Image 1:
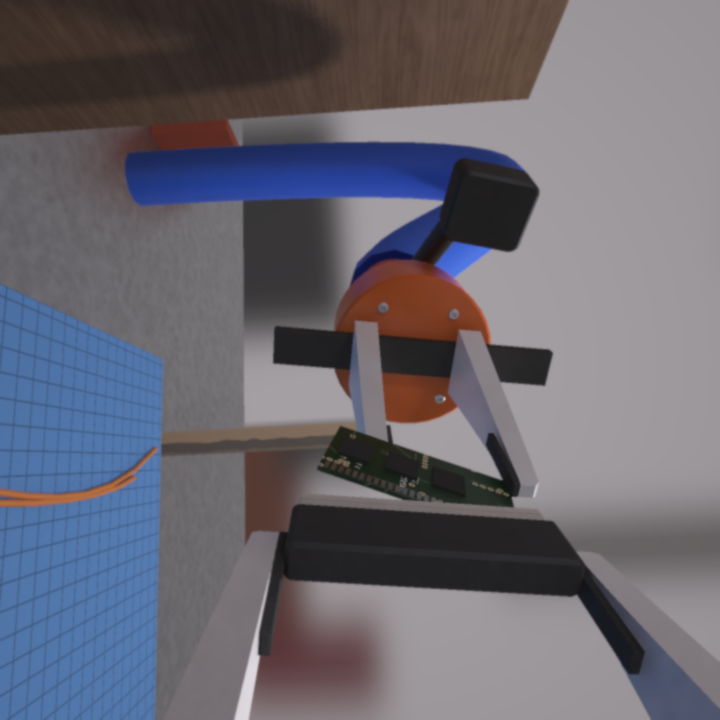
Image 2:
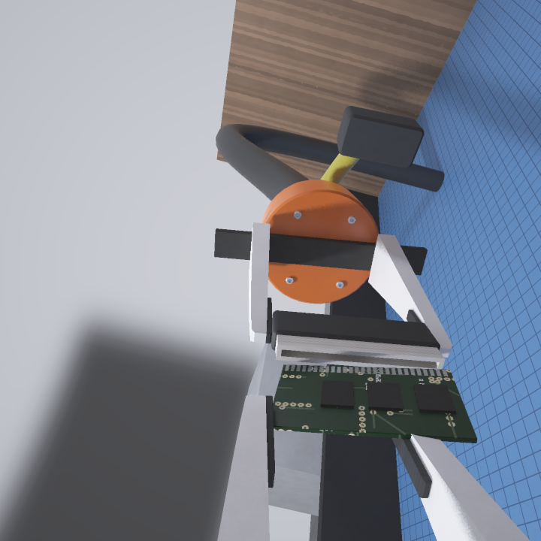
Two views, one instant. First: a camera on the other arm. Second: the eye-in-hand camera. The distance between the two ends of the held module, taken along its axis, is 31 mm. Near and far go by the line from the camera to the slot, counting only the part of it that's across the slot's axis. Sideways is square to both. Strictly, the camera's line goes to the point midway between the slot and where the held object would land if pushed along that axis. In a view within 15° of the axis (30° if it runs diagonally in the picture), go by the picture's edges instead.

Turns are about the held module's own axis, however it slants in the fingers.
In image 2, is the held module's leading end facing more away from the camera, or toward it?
away
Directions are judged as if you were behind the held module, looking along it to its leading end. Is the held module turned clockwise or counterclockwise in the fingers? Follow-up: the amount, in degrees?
counterclockwise, 11 deg
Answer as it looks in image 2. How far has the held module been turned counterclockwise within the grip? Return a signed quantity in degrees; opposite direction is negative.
11
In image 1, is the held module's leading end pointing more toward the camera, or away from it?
toward
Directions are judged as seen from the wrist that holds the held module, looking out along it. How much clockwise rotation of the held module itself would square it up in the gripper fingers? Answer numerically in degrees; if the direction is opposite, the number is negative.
11
